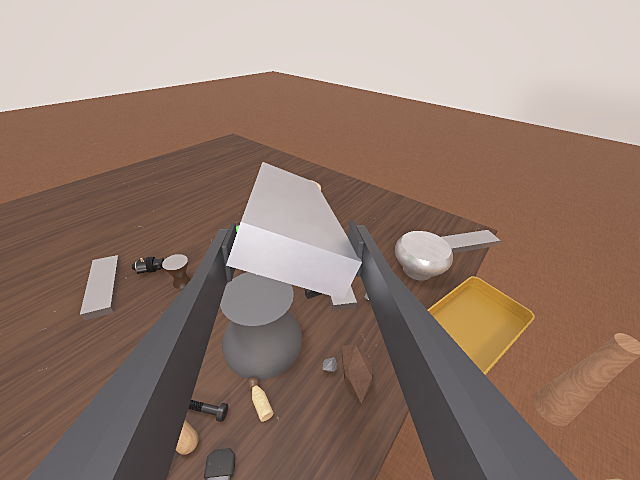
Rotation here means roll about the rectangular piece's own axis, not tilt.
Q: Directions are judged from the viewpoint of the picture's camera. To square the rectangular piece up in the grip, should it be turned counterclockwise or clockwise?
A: counterclockwise
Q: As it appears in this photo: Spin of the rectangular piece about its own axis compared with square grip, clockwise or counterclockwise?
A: clockwise
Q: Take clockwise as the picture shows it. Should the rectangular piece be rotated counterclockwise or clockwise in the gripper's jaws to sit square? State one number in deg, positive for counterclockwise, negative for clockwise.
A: 22.3
